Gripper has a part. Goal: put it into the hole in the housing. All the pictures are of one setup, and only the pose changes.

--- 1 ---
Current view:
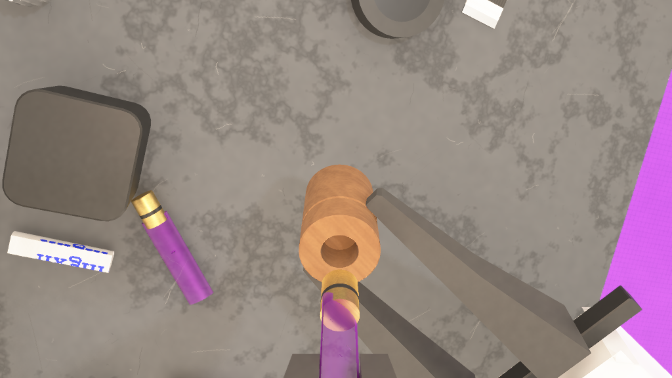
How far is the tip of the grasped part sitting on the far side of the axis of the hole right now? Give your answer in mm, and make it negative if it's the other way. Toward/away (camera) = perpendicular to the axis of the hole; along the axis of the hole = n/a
0
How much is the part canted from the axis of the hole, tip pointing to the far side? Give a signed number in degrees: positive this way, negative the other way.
0.0
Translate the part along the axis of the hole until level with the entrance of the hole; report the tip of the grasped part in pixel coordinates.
[339, 252]

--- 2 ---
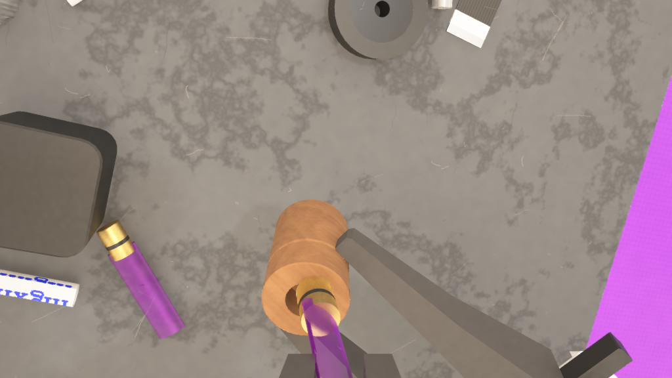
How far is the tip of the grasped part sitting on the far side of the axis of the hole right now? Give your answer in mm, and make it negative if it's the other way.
-4
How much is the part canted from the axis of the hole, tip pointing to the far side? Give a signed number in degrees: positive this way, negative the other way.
4.5
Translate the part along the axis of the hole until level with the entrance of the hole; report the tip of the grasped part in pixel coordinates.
[313, 289]

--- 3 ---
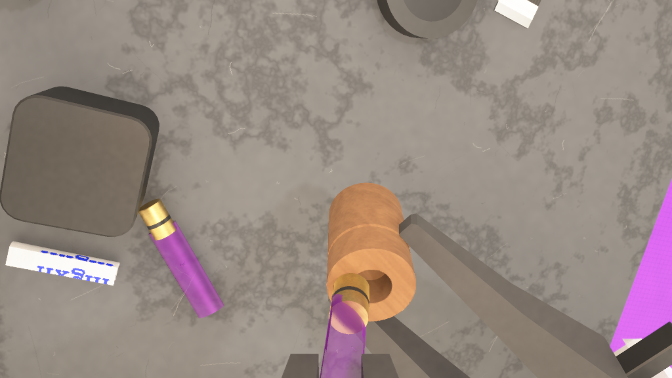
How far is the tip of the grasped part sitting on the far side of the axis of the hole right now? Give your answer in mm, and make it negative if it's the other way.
-1
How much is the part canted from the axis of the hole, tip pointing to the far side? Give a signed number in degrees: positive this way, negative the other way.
5.1
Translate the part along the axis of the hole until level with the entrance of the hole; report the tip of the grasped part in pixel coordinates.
[351, 286]

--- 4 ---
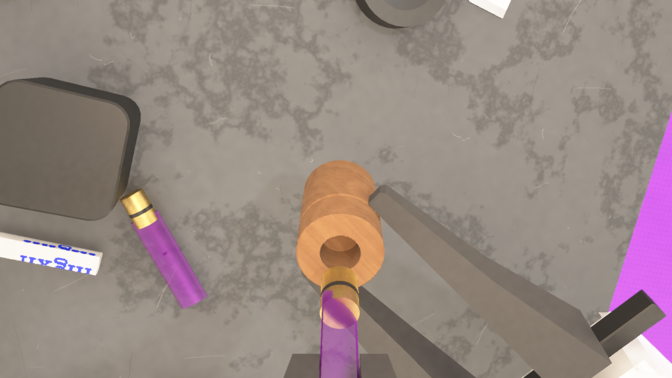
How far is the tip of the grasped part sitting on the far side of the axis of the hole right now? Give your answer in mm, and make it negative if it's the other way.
5
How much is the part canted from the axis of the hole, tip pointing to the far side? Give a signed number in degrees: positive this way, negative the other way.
-2.3
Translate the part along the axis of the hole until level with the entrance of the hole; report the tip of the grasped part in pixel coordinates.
[339, 268]

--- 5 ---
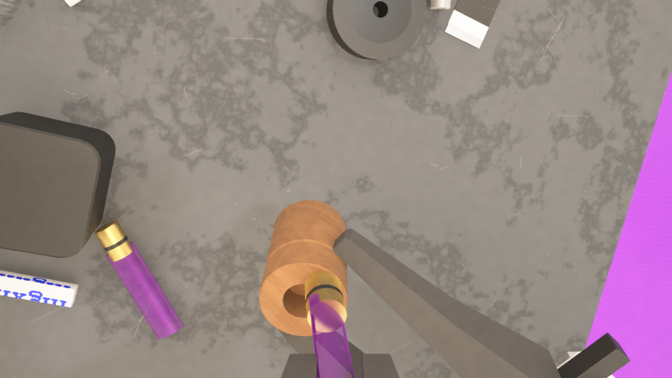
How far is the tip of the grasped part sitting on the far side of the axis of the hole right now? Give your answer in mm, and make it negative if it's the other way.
-6
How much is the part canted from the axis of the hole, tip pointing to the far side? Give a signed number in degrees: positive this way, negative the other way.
1.1
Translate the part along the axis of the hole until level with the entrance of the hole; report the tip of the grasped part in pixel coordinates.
[322, 284]

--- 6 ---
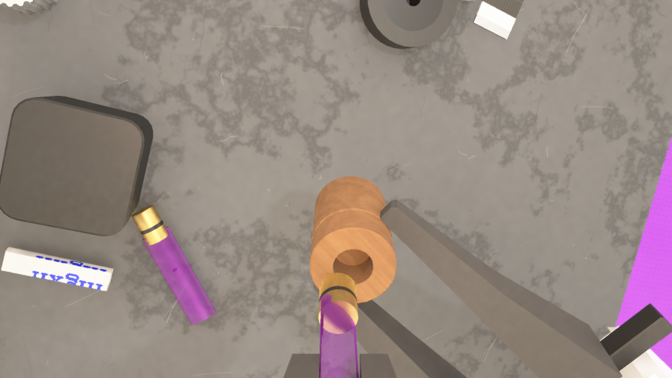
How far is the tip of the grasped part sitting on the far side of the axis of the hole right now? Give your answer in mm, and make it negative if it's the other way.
3
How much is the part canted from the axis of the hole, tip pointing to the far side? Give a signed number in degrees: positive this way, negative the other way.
-0.1
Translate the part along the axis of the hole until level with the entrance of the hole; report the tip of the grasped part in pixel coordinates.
[337, 275]
